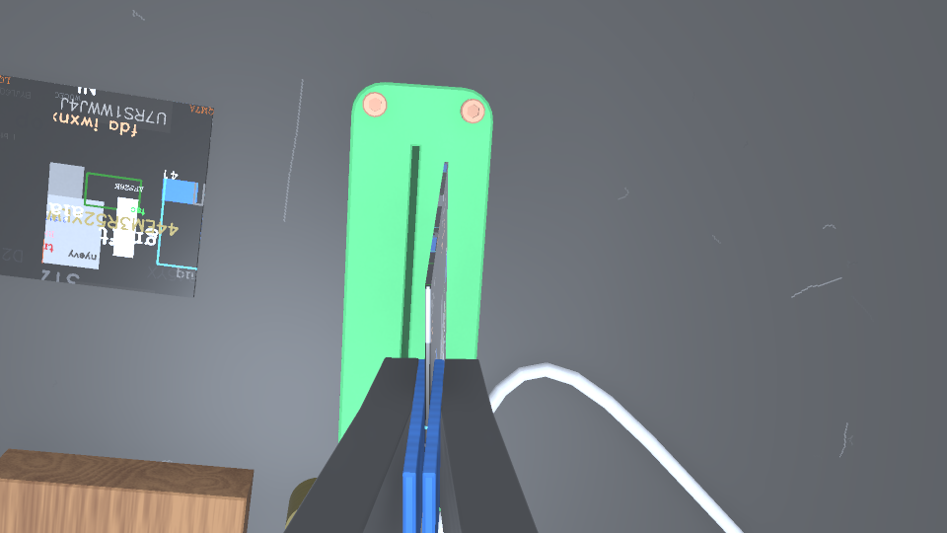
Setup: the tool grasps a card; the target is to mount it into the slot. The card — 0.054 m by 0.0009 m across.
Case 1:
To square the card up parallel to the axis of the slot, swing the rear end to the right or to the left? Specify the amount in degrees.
8° right
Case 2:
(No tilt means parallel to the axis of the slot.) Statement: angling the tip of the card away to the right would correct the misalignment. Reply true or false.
false
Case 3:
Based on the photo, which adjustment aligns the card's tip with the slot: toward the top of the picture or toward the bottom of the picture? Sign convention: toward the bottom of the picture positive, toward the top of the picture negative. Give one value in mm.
-2.6
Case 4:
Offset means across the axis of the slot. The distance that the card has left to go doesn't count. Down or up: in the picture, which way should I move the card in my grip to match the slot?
up
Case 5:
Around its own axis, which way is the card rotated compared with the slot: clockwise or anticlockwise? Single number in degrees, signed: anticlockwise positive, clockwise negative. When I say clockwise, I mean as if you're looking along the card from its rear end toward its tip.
+3
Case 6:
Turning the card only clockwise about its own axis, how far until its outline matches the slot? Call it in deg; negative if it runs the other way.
+3
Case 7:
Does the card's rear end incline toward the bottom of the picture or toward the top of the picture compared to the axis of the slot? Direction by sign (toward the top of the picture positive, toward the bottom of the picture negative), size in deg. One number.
-8
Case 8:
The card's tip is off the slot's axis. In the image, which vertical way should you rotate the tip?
Down
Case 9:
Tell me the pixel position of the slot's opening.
(410, 255)
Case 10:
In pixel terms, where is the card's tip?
(445, 267)
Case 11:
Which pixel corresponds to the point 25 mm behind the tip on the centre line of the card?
(441, 304)
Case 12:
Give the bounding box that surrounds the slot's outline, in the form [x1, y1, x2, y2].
[401, 148, 419, 358]
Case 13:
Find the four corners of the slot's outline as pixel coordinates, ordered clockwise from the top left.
(412, 148), (419, 148), (408, 358), (401, 358)
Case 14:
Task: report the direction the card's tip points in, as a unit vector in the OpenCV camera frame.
[0.00, -0.33, 0.94]
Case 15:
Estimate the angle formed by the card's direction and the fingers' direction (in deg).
0
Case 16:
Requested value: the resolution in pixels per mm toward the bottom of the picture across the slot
3.9
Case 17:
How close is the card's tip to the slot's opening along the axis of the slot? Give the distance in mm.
Hard to tell from nearly end-on: about 0 to 16 mm. A side view would settle it.
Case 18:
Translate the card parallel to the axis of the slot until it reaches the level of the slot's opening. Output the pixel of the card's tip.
(443, 264)
